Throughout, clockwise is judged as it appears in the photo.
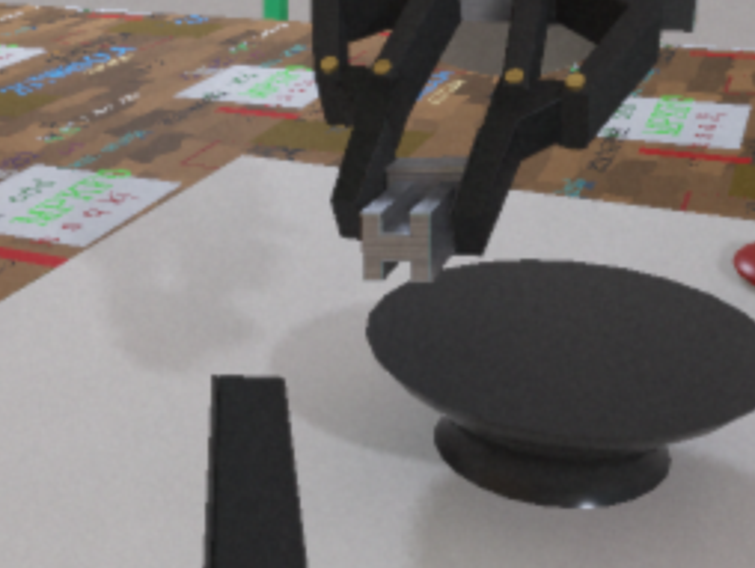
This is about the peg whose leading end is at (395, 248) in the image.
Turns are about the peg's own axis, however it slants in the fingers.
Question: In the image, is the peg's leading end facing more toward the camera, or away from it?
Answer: Toward
